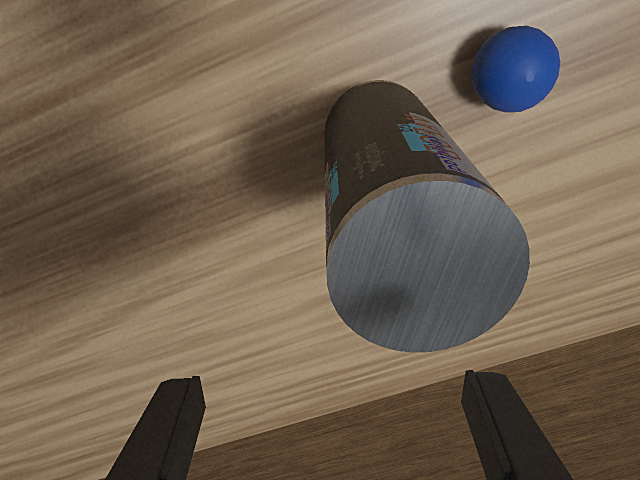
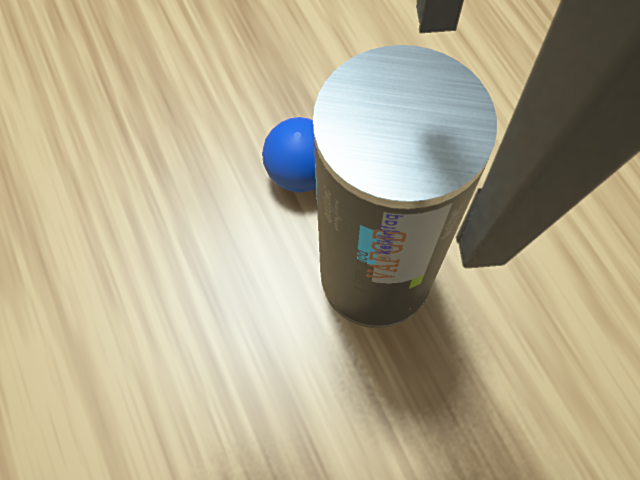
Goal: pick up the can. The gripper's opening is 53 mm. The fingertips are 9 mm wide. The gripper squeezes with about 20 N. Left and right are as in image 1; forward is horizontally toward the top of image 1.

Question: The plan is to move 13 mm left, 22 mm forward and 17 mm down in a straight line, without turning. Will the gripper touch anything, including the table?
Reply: No.
